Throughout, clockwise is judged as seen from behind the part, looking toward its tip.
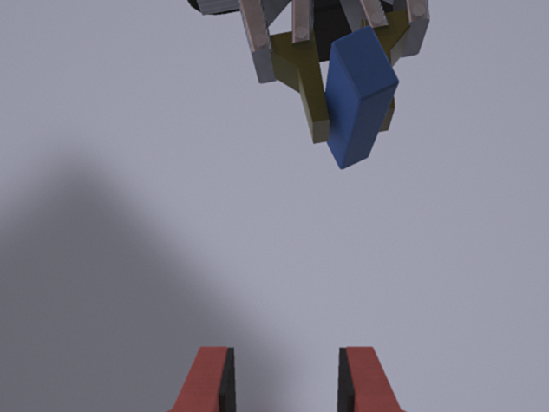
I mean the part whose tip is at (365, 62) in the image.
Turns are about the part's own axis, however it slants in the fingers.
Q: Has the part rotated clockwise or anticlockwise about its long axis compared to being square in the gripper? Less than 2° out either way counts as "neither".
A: clockwise
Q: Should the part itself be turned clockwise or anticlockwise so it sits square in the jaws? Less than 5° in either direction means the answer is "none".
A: anticlockwise
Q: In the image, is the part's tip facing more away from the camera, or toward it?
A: toward
